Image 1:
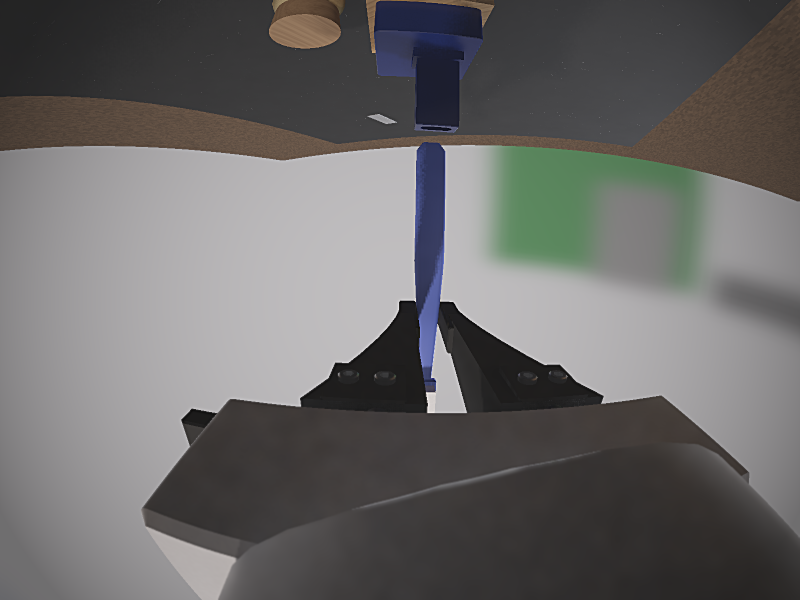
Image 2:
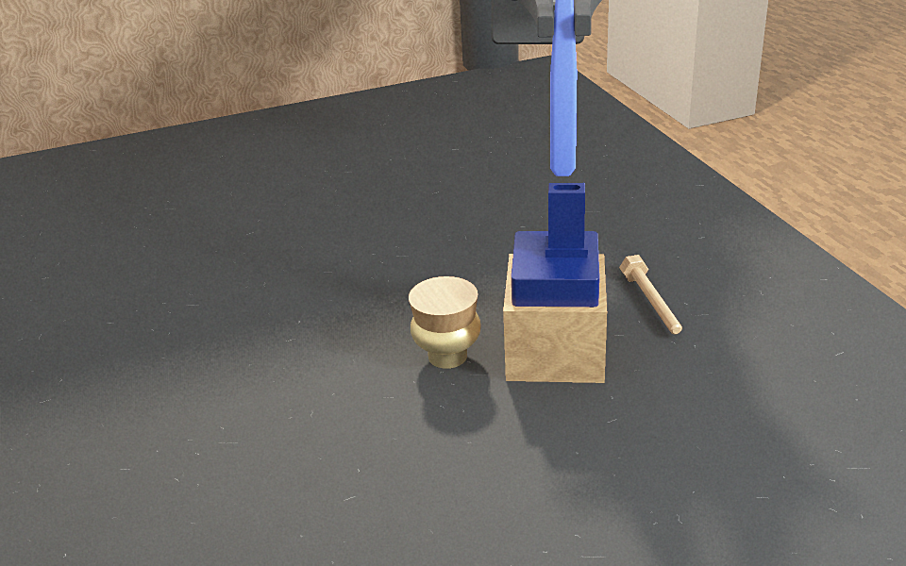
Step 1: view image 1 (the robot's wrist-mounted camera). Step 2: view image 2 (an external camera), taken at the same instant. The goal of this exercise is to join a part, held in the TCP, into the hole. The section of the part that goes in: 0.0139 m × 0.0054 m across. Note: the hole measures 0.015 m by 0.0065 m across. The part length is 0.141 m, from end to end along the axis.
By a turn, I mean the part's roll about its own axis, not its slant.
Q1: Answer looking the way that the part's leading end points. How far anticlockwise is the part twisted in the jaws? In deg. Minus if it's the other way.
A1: 0
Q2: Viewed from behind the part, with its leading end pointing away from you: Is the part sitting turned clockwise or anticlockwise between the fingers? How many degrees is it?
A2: 0°
